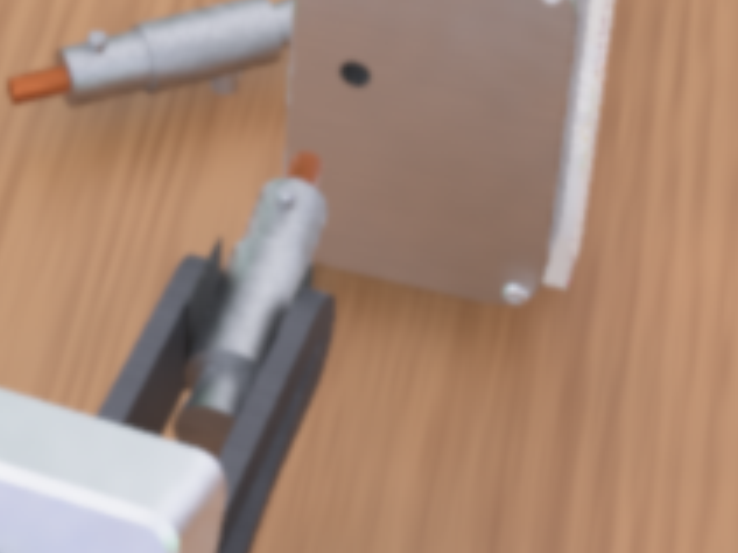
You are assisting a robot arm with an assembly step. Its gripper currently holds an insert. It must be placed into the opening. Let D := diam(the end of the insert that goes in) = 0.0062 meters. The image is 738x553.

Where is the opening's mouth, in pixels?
[355, 74]
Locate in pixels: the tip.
[307, 163]
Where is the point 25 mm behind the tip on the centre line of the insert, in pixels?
[276, 250]
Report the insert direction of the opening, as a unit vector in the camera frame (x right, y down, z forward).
[0.25, -0.56, 0.79]
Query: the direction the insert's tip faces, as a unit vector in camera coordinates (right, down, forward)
[0.21, -0.54, 0.81]
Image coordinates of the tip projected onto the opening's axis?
[317, 165]
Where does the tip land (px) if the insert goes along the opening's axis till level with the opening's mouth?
[345, 71]
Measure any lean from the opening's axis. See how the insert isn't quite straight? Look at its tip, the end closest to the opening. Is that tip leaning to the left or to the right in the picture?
Left
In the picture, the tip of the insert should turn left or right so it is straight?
right
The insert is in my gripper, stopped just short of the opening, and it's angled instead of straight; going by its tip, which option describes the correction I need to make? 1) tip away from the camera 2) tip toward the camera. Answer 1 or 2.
2
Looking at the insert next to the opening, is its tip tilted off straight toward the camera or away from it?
Its tip is tilted off away from the camera.
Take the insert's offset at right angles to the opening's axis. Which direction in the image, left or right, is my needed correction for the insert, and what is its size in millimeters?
Right, 1.9 mm
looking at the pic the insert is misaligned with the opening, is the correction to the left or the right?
to the right
